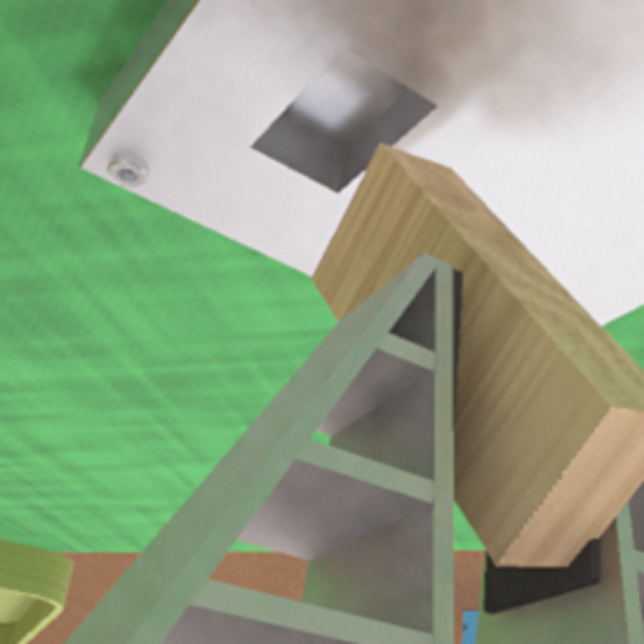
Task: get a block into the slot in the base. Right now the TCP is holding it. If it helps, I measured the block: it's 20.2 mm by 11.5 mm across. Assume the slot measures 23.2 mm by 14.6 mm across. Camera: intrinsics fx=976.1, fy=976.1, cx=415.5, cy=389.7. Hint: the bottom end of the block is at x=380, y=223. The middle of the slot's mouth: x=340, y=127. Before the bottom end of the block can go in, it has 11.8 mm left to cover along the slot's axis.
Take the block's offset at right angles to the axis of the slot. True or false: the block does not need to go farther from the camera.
True
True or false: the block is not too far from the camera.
False
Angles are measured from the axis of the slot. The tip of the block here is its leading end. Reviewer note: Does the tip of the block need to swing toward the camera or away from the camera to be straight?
The tip needs to swing 22° toward the camera.
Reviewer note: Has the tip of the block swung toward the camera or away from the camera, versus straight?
The tip has swung 22° away from the camera.
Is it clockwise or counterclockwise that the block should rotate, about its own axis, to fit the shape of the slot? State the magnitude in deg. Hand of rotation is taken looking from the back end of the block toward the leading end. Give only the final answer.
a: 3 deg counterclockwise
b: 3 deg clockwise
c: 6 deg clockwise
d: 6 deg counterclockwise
b
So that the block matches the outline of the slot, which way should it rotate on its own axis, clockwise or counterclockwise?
clockwise
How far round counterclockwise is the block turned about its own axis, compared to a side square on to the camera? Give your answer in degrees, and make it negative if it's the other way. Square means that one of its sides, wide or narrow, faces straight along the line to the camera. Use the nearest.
29
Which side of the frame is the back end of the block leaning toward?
Right
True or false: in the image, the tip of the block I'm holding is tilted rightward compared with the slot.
False
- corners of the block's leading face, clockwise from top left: x=379, y=142, x=451, y=167, x=380, y=294, x=310, y=278
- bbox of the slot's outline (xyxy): [249, 46, 438, 194]
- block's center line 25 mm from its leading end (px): x=469, y=337
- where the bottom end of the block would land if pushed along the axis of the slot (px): x=388, y=153
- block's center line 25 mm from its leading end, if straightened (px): x=361, y=392
